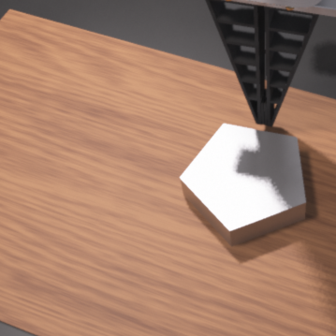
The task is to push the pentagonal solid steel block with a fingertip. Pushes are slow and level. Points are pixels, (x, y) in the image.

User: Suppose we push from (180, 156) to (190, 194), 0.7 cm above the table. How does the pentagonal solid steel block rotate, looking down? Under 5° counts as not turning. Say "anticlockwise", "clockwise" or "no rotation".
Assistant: anticlockwise
